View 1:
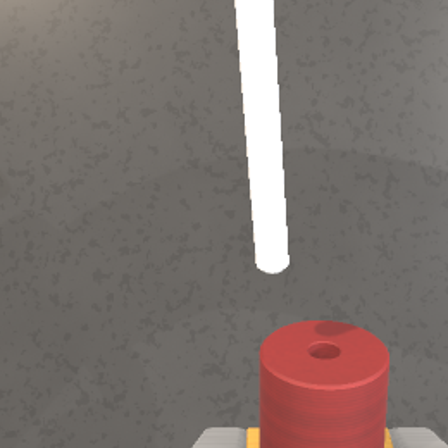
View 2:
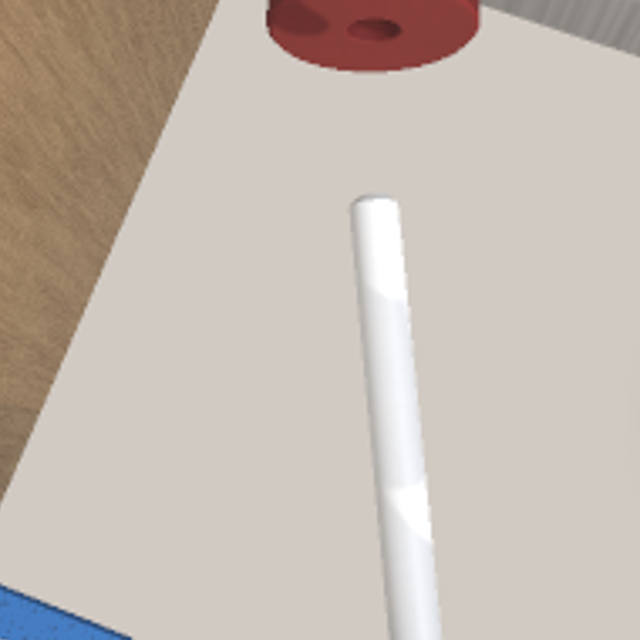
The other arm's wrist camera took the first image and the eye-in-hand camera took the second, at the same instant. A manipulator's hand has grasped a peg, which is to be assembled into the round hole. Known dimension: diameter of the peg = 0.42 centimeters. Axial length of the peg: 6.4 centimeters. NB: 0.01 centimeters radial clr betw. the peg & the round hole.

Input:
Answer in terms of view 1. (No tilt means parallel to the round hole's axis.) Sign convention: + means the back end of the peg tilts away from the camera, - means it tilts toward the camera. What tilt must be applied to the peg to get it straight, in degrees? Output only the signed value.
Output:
+5
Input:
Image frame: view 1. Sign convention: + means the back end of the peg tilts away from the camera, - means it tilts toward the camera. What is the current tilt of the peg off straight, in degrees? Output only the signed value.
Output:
-5
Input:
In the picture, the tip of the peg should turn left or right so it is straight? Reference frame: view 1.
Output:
left
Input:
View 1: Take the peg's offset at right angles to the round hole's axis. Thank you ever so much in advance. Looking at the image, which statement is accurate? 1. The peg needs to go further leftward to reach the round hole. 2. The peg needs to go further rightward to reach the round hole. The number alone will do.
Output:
2
